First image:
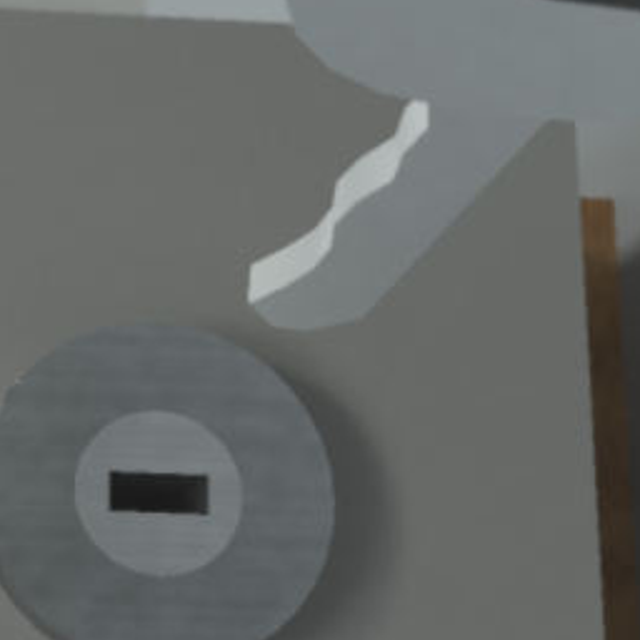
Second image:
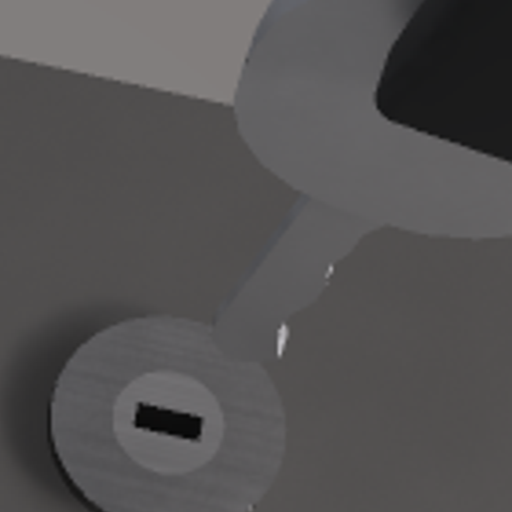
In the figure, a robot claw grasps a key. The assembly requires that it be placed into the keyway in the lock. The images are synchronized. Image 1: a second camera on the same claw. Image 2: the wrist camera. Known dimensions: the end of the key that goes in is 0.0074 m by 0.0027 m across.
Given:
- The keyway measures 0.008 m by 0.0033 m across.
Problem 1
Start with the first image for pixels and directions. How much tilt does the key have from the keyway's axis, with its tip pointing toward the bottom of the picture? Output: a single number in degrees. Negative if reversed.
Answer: 3
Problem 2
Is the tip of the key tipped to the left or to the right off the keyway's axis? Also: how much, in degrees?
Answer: 2° right
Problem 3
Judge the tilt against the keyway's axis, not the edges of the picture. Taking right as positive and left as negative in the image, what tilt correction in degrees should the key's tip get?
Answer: -2°
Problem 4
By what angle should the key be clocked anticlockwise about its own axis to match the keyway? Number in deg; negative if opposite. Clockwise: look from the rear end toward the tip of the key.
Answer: 6
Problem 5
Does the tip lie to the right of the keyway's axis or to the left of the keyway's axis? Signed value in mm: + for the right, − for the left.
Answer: -0.3
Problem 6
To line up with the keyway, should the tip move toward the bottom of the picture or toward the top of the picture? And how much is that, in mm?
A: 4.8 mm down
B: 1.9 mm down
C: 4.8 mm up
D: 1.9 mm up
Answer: A
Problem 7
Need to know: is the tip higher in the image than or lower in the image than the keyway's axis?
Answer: higher
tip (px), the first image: x=290, y=309
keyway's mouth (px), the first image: x=158, y=493
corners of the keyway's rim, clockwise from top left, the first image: x=108, y=470, x=208, y=475, x=209, y=515, x=108, y=511
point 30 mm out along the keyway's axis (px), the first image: x=300, y=377
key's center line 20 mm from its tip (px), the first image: x=404, y=174
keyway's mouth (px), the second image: x=168, y=422
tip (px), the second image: x=237, y=347
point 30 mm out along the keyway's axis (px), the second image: x=242, y=302
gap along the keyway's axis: 29.6 mm
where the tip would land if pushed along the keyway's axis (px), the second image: x=164, y=458
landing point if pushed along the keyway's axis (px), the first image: x=152, y=434
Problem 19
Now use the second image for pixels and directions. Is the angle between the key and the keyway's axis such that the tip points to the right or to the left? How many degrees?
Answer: 1° left
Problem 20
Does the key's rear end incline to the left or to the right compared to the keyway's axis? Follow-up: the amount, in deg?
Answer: 1° right
